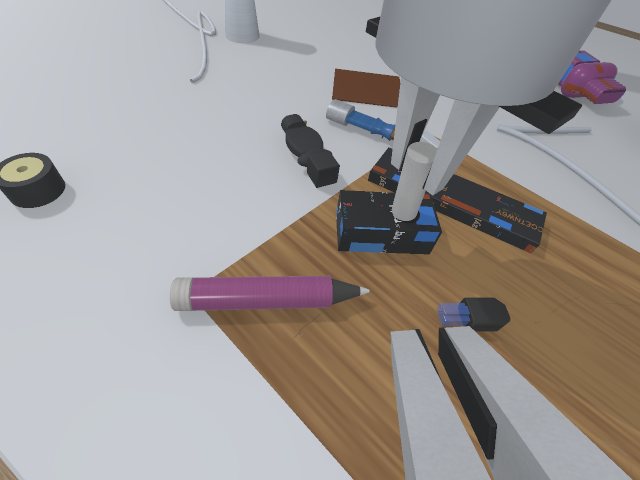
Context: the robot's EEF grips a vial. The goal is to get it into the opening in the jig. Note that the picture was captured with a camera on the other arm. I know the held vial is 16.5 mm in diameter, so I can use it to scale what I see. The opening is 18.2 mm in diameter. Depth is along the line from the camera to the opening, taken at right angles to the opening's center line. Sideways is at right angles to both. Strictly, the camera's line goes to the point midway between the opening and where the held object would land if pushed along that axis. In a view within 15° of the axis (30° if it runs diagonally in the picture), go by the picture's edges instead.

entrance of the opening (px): (406, 212)
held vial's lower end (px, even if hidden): (404, 211)
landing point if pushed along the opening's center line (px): (403, 212)
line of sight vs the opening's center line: 46.2°
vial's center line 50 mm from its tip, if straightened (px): (429, 149)
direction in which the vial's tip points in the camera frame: [0.00, 0.55, 0.83]

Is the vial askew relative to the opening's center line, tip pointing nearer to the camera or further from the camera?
further
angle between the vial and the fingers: 7.0°

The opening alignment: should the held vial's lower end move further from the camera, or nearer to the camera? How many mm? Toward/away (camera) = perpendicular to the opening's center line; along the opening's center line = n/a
further, 1.1 mm
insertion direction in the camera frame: [-0.09, 0.62, 0.78]
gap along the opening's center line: 1.1 mm
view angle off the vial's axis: 39.9°
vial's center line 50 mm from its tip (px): (422, 154)
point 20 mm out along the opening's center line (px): (415, 190)
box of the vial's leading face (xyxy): [392, 203, 415, 220]
